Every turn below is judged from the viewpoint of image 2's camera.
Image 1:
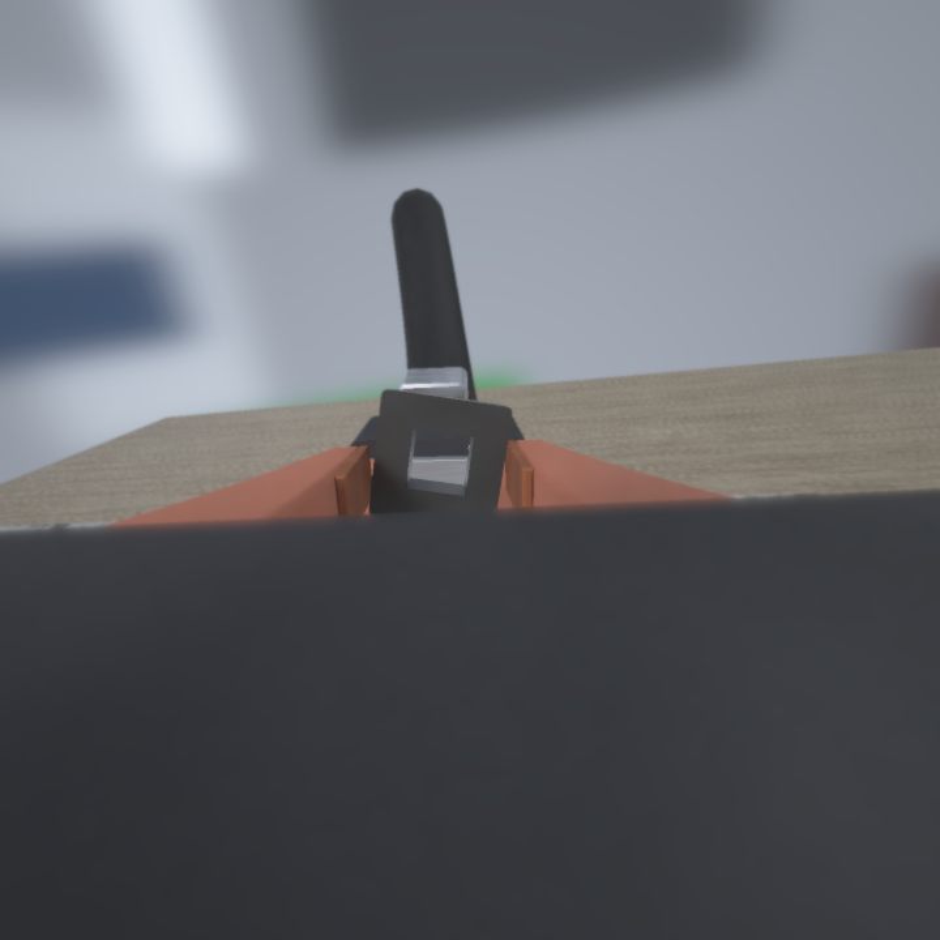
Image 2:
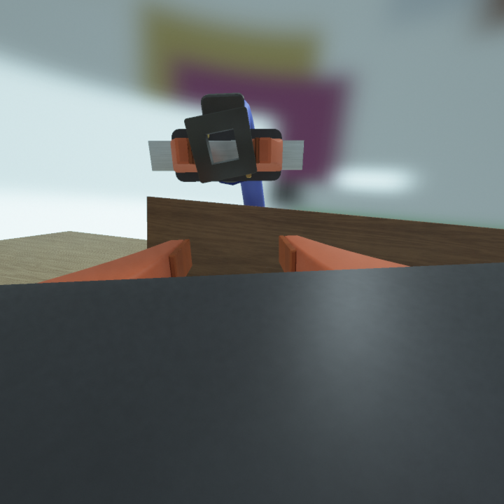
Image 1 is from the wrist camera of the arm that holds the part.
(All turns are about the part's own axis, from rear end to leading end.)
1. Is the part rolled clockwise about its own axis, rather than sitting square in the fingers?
No
